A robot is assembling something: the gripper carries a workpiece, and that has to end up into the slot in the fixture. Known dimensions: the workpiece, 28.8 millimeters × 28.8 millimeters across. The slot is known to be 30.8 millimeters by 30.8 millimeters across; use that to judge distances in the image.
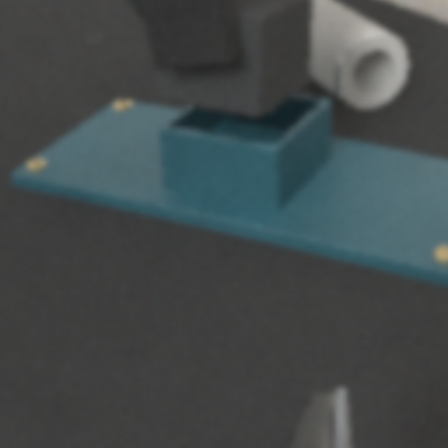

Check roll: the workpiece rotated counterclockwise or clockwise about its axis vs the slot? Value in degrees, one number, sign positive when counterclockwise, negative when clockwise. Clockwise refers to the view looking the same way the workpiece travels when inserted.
0
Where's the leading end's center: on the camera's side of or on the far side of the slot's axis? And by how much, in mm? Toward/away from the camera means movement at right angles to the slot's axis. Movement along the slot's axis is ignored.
Hard to tell from this view: probably between 10.0 mm to the camera's side and 0.0 mm. I'd look again from closer, or from another side.
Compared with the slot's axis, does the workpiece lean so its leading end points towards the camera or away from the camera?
towards
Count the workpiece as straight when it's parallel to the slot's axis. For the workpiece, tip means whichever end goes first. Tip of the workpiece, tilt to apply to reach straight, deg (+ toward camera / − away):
-3°
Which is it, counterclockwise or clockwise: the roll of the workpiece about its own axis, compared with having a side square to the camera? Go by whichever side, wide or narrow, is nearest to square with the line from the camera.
clockwise
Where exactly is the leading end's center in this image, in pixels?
(234, 92)
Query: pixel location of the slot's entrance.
(247, 112)
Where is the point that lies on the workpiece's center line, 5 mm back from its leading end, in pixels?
(234, 74)
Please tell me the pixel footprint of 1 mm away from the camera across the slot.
1.5
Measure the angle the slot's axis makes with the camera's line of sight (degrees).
66
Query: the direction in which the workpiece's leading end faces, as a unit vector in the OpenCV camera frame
[-0.05, 0.80, 0.59]
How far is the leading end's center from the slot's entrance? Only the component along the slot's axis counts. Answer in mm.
8.6 mm
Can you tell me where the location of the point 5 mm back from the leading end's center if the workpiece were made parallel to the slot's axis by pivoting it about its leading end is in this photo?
(233, 74)
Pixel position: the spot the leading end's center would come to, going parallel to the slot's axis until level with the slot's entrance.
(235, 122)
